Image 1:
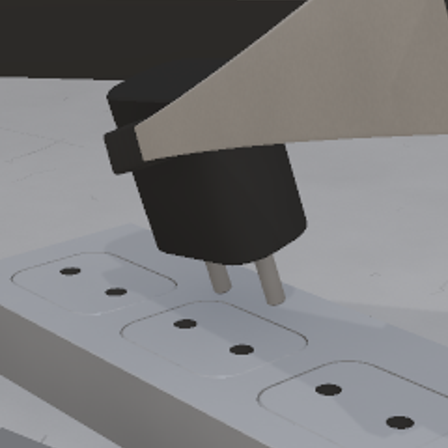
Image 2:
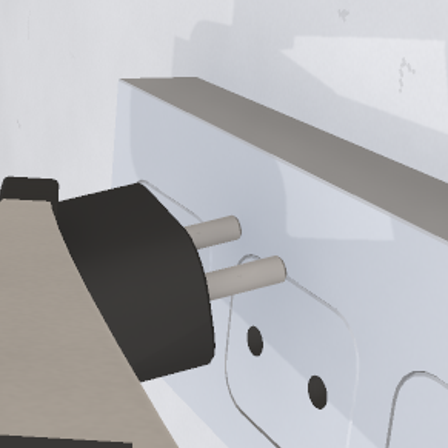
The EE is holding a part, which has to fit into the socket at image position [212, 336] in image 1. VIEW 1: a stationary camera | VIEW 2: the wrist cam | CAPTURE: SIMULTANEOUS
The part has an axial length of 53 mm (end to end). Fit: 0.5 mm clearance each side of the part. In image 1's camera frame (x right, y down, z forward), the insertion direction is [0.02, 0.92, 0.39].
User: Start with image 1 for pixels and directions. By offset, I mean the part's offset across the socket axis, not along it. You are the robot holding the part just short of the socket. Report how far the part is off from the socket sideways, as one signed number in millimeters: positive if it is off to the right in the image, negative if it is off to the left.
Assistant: +8 mm
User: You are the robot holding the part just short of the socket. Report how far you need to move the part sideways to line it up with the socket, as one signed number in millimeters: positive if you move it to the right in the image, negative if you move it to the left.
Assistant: -8 mm
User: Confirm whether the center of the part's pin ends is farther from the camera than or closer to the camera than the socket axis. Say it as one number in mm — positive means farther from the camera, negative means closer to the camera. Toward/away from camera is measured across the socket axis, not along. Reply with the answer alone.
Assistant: 18
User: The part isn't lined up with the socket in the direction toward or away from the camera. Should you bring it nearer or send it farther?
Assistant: Nearer
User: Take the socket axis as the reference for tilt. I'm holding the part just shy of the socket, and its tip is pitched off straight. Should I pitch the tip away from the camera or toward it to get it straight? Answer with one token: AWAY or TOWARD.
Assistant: TOWARD
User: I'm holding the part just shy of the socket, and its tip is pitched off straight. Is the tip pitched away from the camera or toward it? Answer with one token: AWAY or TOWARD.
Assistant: AWAY
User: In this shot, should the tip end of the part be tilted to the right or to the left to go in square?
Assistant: It should be tilted to the left.
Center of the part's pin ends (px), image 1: (249,296)
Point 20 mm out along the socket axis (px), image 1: (210,249)
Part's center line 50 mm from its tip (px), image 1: (185,91)
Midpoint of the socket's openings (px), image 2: (284,365)
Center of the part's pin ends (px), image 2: (259,246)
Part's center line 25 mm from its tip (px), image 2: (116,282)
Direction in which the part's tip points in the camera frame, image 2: [0.96, -0.22, 0.15]
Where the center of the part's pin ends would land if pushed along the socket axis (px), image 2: (269,245)
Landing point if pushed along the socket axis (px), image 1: (249,304)
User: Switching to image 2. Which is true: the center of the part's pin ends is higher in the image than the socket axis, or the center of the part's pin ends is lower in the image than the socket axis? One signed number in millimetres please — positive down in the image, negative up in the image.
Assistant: -20
